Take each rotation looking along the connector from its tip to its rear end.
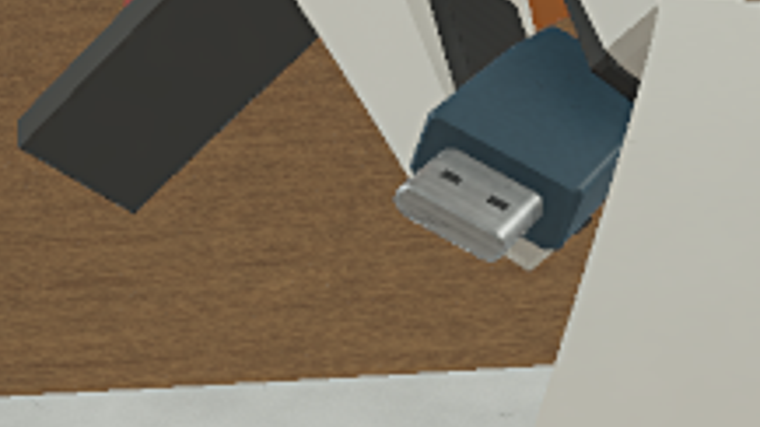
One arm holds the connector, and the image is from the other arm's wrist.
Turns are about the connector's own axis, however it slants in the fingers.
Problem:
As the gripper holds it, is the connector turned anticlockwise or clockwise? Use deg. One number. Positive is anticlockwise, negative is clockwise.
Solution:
24
